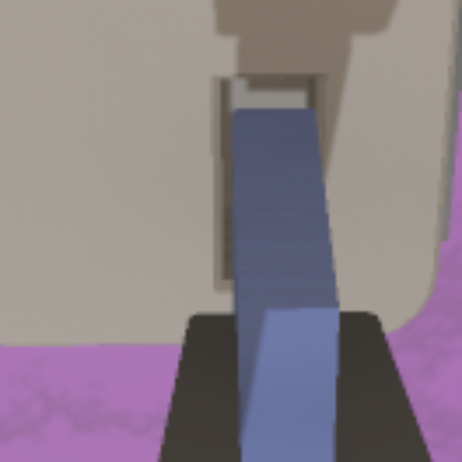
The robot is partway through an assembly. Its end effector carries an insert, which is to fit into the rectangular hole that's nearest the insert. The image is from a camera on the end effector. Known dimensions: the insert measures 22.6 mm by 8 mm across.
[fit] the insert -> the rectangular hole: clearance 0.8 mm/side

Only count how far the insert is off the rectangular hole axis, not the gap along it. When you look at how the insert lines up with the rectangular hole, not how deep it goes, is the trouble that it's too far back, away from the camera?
No
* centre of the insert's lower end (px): x=272, y=209
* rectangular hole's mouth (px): x=268, y=187
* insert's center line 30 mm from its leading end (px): x=284, y=390
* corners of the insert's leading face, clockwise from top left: x=232, y=109, x=315, y=108, x=310, y=301, x=233, y=302
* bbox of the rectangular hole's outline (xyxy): [220, 81, 317, 285]
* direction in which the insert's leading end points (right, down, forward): [-0.01, -0.56, 0.83]
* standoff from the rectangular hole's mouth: 5.5 mm
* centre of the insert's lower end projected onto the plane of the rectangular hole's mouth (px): x=270, y=181
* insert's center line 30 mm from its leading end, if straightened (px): x=284, y=390
